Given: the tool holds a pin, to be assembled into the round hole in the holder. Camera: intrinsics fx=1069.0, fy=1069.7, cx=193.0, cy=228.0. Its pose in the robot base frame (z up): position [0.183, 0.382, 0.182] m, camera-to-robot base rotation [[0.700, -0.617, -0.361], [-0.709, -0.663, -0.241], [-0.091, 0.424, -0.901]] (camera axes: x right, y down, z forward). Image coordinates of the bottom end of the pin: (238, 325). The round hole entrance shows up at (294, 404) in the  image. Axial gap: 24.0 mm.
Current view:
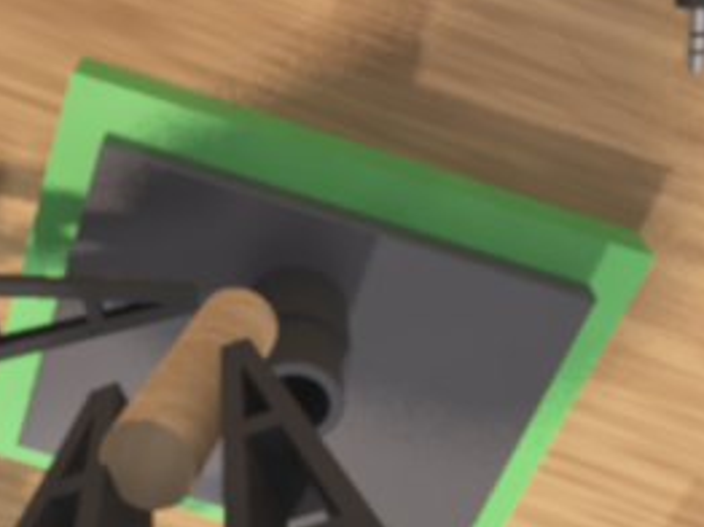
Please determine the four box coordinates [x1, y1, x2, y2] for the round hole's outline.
[257, 373, 331, 434]
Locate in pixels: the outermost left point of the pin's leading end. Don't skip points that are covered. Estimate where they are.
(200, 320)
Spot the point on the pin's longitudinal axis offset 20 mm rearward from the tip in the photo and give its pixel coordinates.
(201, 382)
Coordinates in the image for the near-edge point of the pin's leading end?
(240, 289)
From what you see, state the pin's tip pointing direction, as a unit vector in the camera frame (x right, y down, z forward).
[0.29, -0.30, 0.91]
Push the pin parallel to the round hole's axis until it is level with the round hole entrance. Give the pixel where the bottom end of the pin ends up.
(245, 255)
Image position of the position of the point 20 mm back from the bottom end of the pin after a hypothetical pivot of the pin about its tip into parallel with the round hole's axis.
(230, 399)
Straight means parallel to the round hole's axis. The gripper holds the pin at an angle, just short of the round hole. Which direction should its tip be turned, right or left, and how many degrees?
Left, 12 degrees
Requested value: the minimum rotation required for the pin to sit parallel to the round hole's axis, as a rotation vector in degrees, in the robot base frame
[13, 3, 0]
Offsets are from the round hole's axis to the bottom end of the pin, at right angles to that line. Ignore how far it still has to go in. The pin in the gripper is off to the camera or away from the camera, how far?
To the camera, 30.2 mm.
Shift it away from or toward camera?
Away
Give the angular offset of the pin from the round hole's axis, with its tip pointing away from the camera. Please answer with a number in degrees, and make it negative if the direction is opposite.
7
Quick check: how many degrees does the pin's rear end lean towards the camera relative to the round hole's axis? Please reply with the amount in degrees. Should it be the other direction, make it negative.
7
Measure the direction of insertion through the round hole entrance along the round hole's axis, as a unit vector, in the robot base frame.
[0.00, 0.00, -1.00]
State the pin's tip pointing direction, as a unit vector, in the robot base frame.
[0.06, -0.22, -0.97]
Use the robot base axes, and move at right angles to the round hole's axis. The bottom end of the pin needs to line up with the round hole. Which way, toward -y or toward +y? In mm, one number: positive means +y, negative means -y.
-28.2
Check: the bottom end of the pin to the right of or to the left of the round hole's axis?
left
